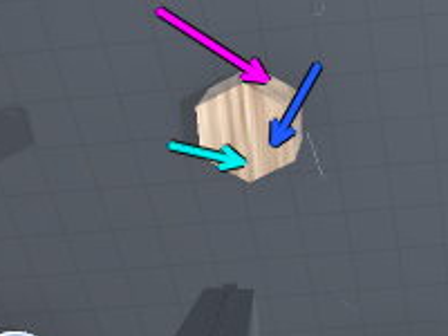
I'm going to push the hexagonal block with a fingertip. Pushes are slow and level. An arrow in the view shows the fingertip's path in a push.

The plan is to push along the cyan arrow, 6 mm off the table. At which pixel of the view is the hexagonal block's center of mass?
(251, 124)

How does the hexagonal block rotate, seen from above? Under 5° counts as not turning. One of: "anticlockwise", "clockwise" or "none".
anticlockwise
